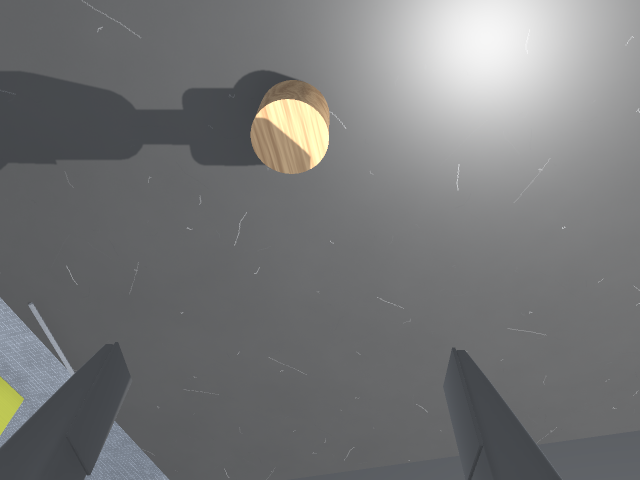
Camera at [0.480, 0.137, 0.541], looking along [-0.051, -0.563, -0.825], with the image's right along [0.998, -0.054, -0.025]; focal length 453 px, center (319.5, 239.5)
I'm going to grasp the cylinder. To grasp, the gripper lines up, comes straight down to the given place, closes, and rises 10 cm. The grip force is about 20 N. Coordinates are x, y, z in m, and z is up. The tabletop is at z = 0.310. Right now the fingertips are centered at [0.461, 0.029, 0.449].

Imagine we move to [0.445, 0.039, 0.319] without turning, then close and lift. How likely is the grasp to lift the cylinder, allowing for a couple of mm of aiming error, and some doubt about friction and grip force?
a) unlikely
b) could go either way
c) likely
a
